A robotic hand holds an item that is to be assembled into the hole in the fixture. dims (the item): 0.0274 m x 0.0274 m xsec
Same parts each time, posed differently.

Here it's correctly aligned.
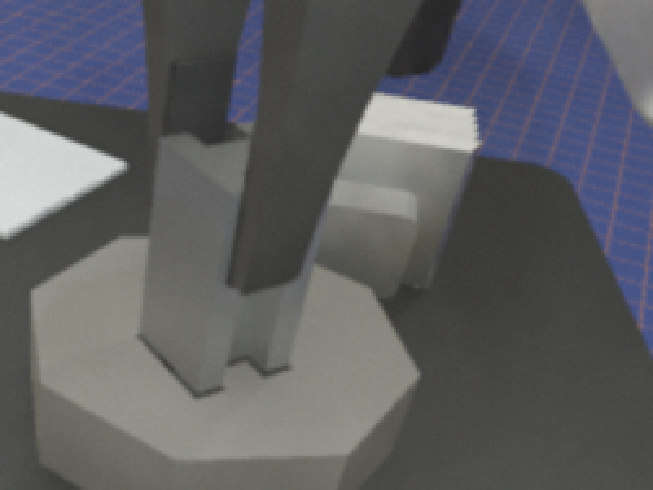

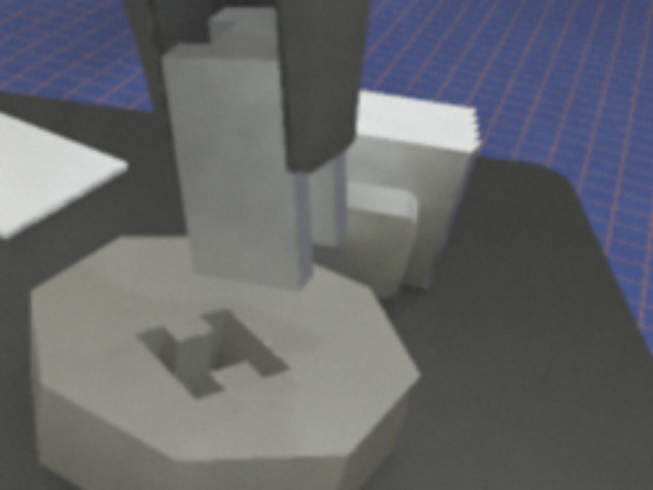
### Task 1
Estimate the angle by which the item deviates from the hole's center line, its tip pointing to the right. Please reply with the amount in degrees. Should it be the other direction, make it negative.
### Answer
15

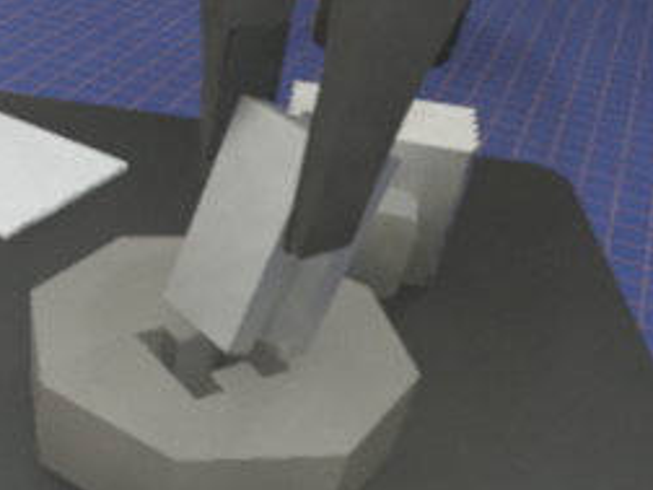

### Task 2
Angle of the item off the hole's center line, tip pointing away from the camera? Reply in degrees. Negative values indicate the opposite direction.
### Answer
-14

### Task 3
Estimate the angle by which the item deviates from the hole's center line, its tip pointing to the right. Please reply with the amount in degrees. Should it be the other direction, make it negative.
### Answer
-12

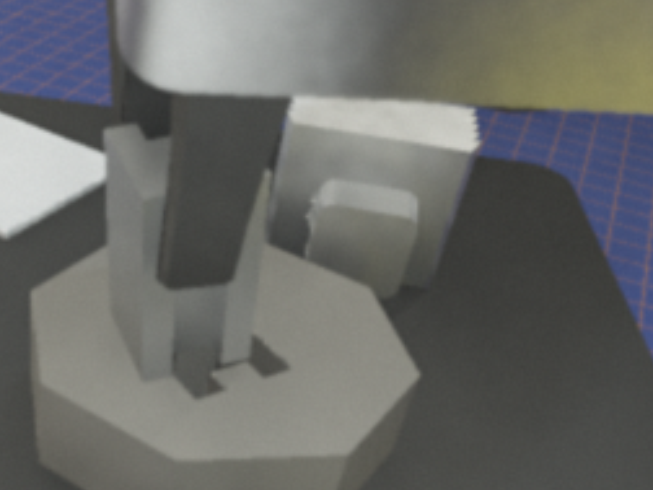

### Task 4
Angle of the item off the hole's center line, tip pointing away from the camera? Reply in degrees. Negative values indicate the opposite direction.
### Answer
7

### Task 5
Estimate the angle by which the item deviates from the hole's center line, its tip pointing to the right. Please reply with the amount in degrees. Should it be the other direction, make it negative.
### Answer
4

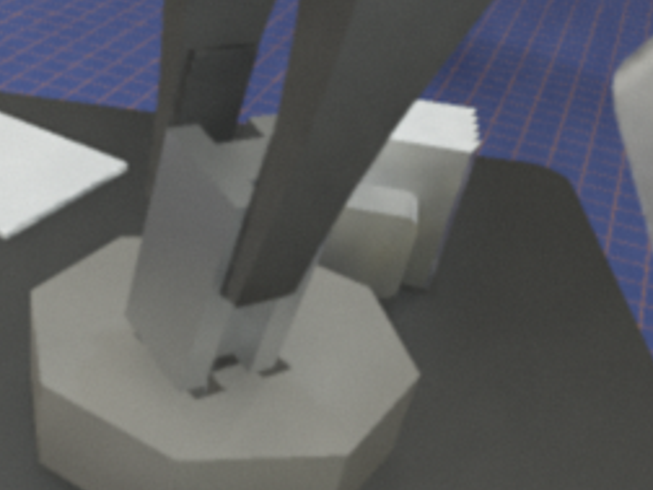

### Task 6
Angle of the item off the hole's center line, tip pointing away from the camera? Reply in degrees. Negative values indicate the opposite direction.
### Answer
6

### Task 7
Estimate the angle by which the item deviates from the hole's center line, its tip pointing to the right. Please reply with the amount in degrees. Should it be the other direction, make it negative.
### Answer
-7

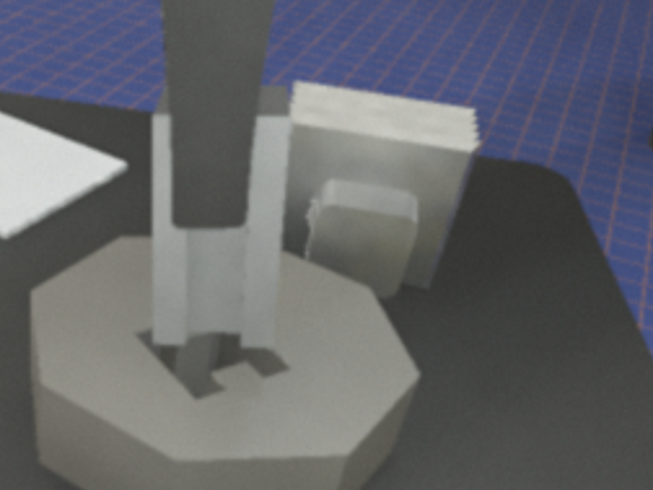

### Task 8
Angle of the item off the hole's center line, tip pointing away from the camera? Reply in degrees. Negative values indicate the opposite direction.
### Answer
-9

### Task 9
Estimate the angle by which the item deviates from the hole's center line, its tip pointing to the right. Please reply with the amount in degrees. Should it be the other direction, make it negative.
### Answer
7

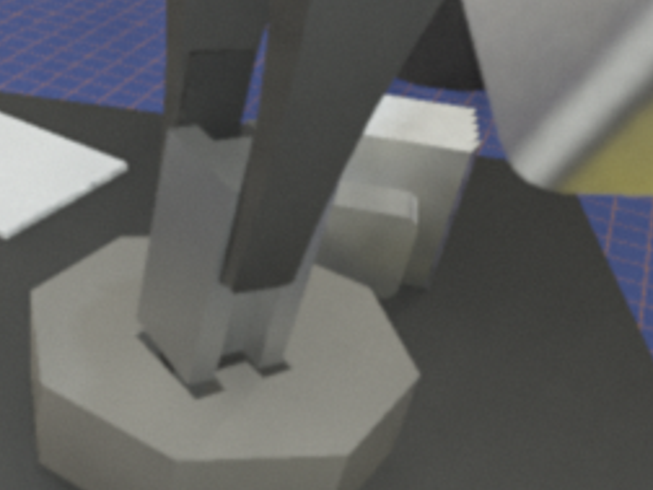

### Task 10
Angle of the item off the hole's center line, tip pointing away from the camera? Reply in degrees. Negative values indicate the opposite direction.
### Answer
1

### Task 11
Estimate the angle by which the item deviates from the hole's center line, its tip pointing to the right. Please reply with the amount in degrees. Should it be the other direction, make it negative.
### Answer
-3
